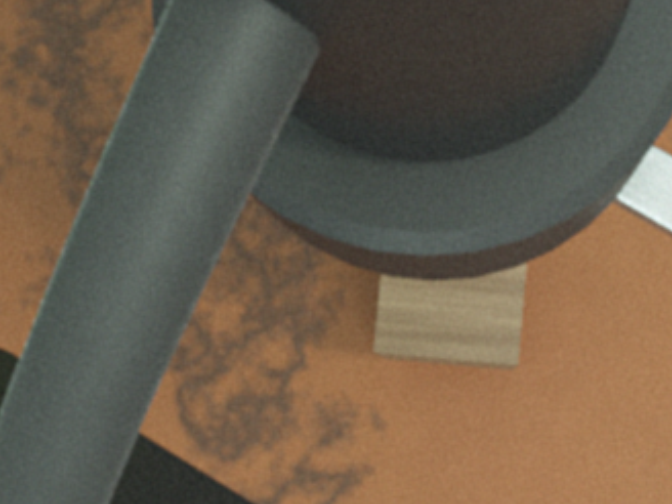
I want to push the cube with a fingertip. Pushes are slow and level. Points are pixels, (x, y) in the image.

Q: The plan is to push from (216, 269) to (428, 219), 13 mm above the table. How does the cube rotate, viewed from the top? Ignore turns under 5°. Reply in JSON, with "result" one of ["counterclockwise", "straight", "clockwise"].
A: {"result": "clockwise"}
